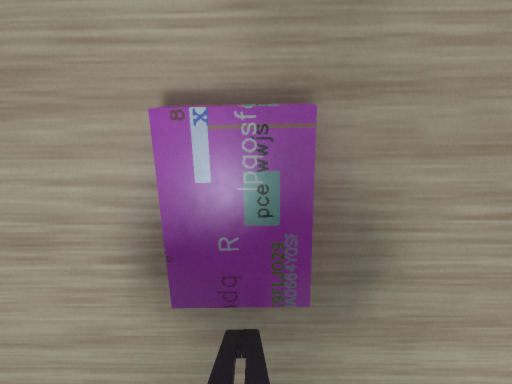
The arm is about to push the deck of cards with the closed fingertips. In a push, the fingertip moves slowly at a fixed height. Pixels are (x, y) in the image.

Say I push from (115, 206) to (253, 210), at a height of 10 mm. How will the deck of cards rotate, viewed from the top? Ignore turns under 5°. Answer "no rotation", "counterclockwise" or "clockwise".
no rotation
